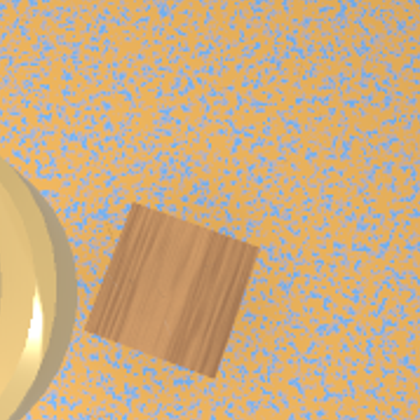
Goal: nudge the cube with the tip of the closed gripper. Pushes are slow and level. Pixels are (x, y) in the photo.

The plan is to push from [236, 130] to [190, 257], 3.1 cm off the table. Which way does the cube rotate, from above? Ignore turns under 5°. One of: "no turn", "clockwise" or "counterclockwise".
no turn
